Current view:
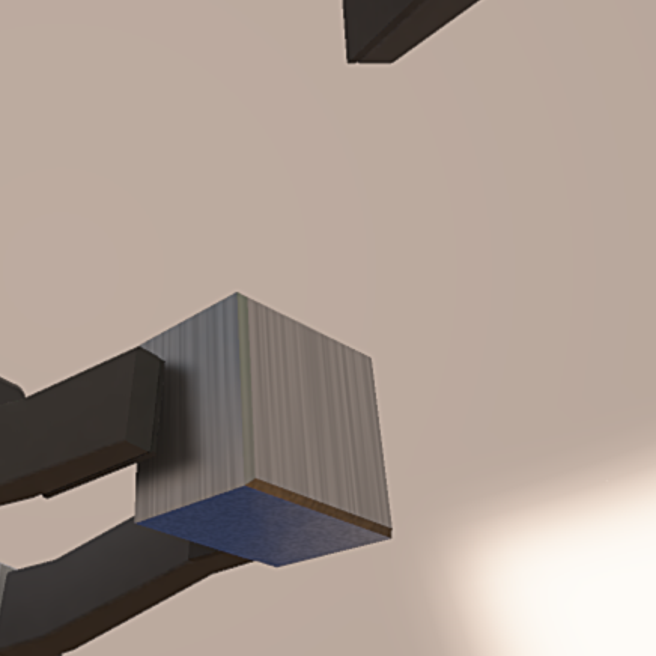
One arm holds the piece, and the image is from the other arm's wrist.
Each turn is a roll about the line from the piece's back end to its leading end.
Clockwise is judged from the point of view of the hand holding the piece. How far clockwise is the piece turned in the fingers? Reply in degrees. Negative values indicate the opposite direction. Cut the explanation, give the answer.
6

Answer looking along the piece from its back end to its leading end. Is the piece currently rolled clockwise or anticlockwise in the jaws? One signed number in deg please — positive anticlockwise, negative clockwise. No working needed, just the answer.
-6
